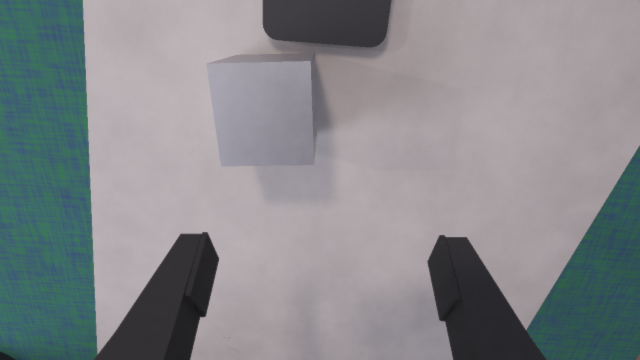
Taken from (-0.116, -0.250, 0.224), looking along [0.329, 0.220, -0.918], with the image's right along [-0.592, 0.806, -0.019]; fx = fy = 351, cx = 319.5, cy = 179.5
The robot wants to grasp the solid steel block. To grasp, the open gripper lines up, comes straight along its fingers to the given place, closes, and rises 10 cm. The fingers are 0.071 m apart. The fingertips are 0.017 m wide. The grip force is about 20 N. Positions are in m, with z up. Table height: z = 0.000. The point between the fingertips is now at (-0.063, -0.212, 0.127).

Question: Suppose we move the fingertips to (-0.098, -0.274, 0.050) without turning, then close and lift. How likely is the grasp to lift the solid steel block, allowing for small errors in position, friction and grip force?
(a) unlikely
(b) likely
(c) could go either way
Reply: a

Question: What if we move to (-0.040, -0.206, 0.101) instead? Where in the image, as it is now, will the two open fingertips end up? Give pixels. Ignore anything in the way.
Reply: (218, 256) and (387, 258)

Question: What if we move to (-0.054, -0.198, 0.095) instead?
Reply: (253, 234) and (419, 236)

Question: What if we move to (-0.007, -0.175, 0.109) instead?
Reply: (235, 348) and (393, 351)

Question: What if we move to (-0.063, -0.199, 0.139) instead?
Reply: (239, 287) and (473, 291)

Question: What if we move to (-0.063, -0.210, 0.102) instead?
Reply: (238, 212) and (419, 214)

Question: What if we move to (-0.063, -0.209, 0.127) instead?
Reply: (222, 250) and (439, 253)

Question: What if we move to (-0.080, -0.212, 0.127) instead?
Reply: (239, 210) and (469, 213)

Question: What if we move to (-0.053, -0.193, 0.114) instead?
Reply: (256, 268) and (441, 270)
